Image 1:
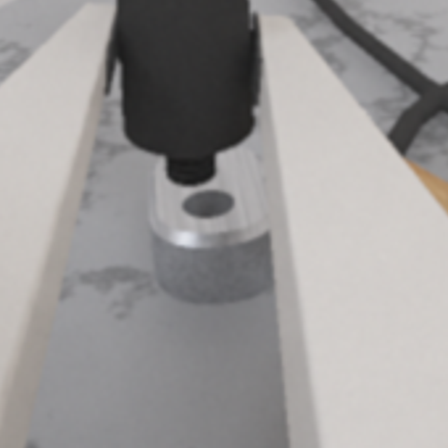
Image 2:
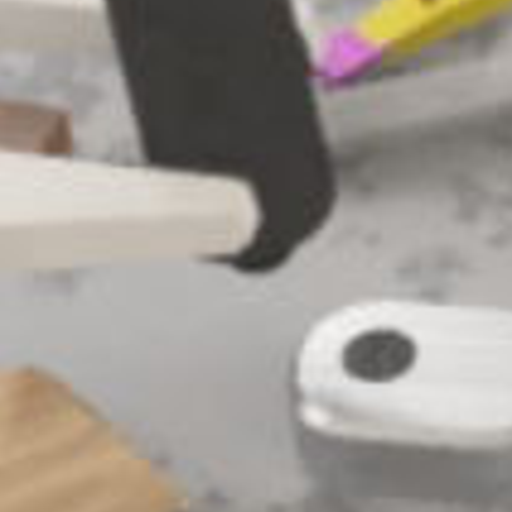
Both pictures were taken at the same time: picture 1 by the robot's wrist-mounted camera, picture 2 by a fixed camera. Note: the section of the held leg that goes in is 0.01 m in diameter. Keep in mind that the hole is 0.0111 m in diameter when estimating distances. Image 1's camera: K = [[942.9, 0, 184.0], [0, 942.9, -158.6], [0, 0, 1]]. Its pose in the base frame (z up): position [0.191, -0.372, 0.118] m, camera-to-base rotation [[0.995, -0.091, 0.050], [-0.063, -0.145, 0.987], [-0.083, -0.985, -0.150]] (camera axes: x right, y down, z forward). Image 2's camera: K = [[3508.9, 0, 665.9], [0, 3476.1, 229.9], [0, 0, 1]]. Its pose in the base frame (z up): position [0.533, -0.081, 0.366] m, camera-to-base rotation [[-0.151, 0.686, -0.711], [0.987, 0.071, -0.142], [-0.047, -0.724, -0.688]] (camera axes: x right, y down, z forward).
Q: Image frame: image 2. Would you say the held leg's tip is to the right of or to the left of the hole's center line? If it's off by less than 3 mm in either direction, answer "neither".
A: Left

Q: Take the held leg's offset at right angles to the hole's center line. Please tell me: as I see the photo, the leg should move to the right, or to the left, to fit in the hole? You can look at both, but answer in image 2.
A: To the right

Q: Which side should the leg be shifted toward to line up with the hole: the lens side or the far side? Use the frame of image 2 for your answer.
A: the lens side

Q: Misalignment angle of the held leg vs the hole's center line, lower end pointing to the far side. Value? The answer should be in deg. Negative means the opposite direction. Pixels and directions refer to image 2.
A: +1

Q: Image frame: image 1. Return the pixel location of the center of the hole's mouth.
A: (208, 203)

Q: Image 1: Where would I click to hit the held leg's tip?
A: (191, 173)

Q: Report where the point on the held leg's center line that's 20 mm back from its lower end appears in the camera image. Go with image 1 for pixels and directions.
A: (186, 74)

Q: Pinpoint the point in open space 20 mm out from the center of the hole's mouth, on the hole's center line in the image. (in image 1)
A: (200, 112)

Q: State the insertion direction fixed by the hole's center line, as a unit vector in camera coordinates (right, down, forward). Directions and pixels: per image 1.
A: [0.08, 0.99, 0.15]

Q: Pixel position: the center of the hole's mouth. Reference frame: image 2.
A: (378, 355)

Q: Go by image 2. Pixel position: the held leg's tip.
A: (261, 252)

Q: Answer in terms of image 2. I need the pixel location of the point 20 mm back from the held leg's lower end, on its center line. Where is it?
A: (235, 150)

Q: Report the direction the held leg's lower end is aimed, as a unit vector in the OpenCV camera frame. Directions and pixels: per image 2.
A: [0.09, 0.70, 0.71]

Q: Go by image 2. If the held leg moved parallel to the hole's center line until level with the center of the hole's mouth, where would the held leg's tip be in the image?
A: (274, 329)

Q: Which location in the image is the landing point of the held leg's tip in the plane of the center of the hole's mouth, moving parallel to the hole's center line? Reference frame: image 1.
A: (197, 249)

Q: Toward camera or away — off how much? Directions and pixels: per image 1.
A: 16.1 mm toward the camera.

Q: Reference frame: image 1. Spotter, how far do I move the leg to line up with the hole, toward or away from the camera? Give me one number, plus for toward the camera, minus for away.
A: -16.1 mm
